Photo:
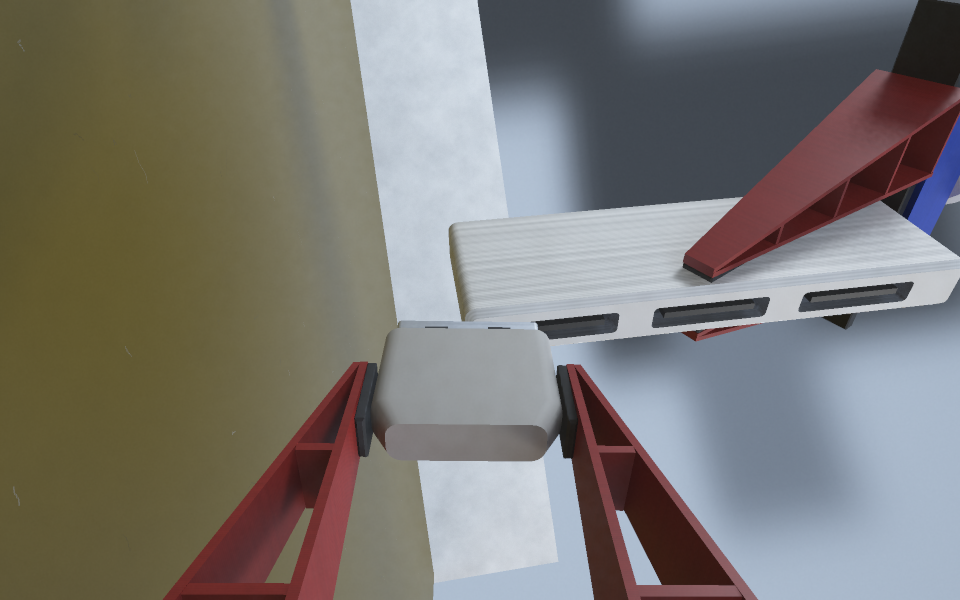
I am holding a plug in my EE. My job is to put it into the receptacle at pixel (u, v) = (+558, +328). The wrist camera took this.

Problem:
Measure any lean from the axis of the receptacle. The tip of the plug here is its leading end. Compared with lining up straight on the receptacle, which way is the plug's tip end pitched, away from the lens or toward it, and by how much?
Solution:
Away from the lens, 8°
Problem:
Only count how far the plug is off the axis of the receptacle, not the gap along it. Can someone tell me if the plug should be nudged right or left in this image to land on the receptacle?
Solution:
It should be nudged right.
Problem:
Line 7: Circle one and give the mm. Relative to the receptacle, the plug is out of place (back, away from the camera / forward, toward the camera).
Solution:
Forward, toward the camera, 18.4 mm
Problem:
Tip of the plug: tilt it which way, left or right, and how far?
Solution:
6° to the left
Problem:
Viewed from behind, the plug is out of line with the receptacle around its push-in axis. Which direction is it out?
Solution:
Clockwise
